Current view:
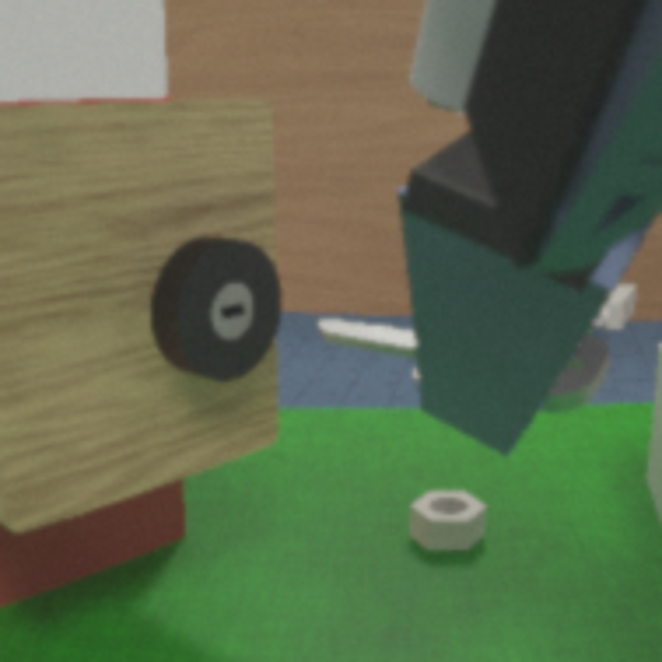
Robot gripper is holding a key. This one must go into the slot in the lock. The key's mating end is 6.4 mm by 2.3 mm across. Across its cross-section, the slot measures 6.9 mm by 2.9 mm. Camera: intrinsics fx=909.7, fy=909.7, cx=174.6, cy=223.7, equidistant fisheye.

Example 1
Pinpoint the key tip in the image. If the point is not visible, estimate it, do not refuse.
[321, 327]

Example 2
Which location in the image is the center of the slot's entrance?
[232, 311]

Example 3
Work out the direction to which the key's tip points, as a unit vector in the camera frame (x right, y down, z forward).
[-0.76, -0.09, 0.65]

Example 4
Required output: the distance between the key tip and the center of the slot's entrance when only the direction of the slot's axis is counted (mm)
26.6 mm

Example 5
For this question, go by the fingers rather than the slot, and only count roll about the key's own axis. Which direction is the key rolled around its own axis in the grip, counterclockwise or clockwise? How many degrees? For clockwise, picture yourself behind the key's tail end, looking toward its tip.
Hard to tell from this view: probably between 17° clockwise and 22° counterclockwise. I'd look again from closer, or from another side.

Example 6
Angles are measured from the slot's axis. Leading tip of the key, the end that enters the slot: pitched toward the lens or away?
Toward the lens

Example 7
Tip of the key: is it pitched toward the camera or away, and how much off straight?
Toward, 9°

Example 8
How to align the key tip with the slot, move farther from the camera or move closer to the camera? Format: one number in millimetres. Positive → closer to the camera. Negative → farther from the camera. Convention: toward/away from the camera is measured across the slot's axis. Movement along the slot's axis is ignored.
-1.3

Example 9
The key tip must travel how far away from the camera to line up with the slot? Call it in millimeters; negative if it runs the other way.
+1.3

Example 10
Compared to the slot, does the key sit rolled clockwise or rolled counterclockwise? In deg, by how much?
Unclear from this view: probably between 8° counterclockwise and 48° counterclockwise. A closer look or another angle would help.

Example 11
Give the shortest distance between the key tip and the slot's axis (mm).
1.3 mm
